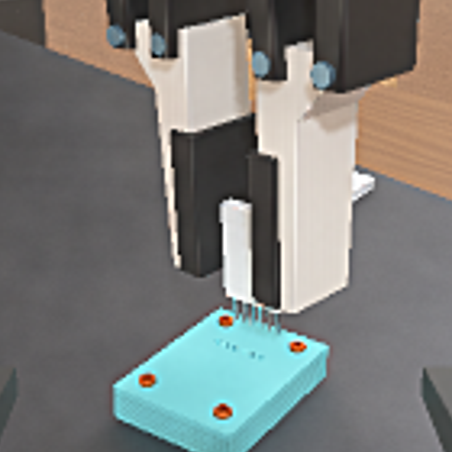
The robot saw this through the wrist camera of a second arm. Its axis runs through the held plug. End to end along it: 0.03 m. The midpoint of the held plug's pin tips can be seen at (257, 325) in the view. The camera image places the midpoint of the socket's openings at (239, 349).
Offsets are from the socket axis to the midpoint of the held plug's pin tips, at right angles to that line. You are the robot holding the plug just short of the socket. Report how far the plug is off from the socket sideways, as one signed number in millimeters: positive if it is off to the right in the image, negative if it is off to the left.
+4.1 mm

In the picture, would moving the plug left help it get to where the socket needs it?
Yes

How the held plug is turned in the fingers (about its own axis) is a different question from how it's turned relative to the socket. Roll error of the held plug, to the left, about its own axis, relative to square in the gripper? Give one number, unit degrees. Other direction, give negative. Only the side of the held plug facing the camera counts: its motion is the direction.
-5

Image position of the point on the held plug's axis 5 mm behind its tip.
(256, 307)

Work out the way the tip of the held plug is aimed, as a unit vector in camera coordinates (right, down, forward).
[0.05, 0.88, 0.47]

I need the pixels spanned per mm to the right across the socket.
4.1

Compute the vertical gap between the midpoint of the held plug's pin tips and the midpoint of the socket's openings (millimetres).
7.2

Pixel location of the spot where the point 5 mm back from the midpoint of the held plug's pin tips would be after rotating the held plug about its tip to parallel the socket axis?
(257, 307)

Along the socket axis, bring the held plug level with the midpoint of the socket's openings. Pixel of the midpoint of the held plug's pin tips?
(256, 350)

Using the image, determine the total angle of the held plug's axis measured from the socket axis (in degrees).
4
